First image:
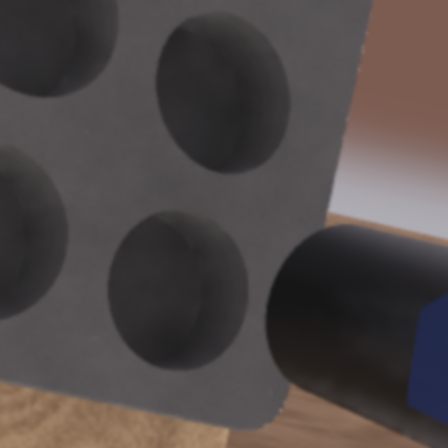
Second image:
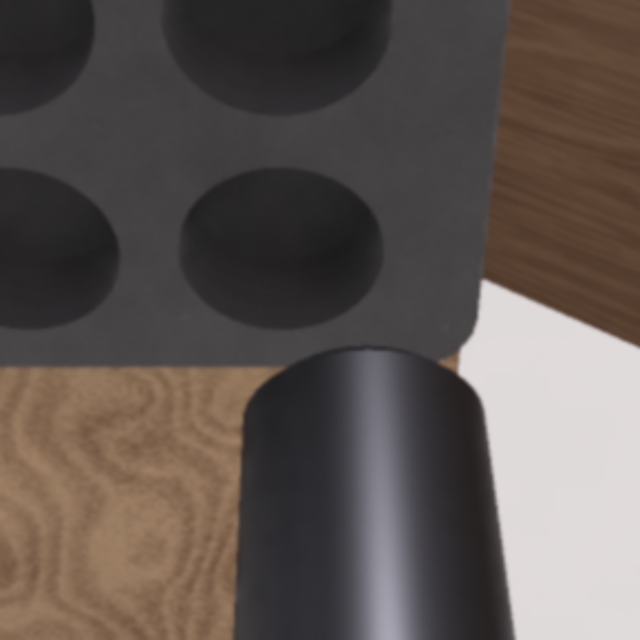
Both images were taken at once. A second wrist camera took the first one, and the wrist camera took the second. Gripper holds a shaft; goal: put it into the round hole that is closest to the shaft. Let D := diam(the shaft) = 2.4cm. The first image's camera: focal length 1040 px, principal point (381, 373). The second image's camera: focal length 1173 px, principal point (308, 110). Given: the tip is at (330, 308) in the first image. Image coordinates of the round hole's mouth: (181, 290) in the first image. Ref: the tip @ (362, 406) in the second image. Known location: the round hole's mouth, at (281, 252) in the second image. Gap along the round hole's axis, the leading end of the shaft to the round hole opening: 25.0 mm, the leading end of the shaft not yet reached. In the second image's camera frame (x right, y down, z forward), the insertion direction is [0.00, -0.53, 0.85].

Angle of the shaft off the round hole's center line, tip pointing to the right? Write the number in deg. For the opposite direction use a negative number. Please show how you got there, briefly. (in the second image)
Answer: Tip at (362, 406)
20 mm back along its center line: (371, 602)
If it were straight, that would be at (372, 579)
The difference has a component of 0.6 px to the right
At about 11.55 px/mm, that's 0.6 / 11.55 = 0.1 mm
Its tail end leans asin(0.1 / 20) = 0° that way
Answer: 0
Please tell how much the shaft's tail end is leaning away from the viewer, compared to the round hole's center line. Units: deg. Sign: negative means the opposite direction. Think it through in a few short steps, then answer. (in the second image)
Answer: If it were straight, the shaft would be seen about 46° from end-on
It's seen about 56° from end-on
Its tail end leans 56 - 46 = 10° away from the viewer, so its tip points toward the viewer
Answer: 10
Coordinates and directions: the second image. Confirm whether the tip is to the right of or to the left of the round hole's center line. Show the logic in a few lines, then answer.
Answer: Tip at (362, 406), round hole at (281, 252)
Gap along the axis ≈ 25.0 mm
Pushed straight in, it lands at (354, 250)
Its miss has a component of 73.7 px to the right
Scale that way ≈ 8.45 px/mm
Offset = 73.7 / 8.45 = 8.7 mm
Answer: right
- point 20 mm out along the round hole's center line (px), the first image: (259, 293)
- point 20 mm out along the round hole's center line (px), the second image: (277, 373)
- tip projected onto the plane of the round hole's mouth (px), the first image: (229, 303)
